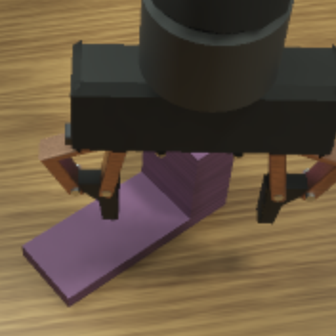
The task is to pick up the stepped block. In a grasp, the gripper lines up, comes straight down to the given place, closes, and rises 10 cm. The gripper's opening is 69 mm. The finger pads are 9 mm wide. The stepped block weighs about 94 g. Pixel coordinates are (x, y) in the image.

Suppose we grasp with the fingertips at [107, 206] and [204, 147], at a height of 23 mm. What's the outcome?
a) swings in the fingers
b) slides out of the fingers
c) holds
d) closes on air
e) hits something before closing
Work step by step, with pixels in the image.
Way in: clear.
The fingers overlap it by 39 mm from their tips.
Width at the pads: 27 mm
Once gripped, the pads press on it head-on.
Weight: about 94 g
Center of mass: [161, 183], 19 mm horizontally from the middle of where it's gripped
The pads can hold that.
Answer: c
